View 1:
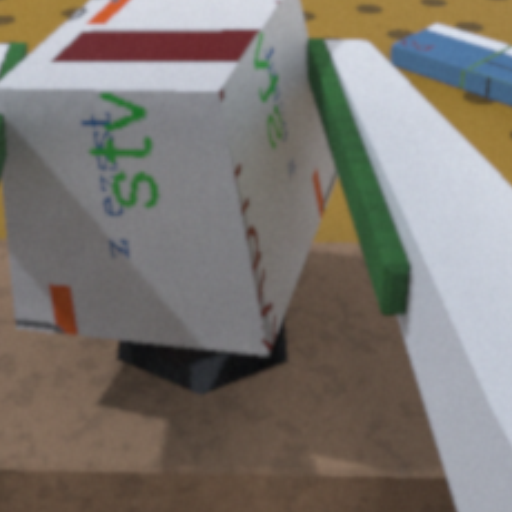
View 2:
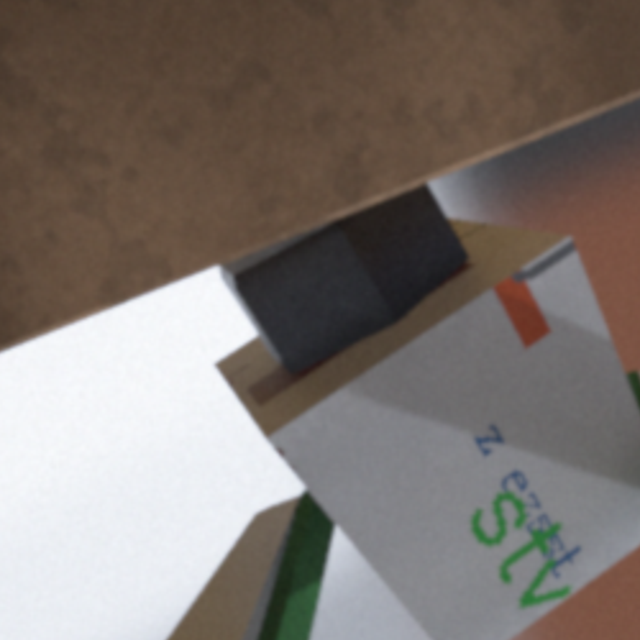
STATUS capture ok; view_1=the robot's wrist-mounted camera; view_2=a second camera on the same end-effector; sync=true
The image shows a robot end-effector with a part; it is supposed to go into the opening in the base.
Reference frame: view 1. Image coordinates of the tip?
(202, 310)
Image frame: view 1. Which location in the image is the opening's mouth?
(202, 329)
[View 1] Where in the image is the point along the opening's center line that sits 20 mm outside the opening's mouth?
(203, 162)
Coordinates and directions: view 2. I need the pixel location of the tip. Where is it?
(310, 216)
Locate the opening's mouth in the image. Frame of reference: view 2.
(297, 190)
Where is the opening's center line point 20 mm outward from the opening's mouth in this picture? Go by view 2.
(401, 422)
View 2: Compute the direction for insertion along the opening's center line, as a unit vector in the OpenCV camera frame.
[-0.36, -0.86, -0.37]
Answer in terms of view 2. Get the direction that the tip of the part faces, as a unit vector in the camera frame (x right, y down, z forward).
[-0.48, -0.80, -0.36]
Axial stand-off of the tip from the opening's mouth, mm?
2.2 mm
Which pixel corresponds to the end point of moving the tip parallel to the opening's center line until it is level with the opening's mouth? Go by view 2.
(298, 189)
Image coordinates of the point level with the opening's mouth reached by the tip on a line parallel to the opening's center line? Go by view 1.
(202, 327)
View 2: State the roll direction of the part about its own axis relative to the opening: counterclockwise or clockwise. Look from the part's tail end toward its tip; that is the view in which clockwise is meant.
Clockwise
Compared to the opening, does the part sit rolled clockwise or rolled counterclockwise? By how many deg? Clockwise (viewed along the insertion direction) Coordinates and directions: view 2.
17.2 deg clockwise
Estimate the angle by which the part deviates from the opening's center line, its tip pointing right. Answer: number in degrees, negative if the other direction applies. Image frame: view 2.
-7.9
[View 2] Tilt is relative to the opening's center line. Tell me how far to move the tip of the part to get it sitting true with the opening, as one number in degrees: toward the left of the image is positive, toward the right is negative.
-7.9°
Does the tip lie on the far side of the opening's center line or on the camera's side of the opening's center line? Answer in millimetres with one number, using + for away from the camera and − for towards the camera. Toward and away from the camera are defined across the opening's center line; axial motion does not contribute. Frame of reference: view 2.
0.2
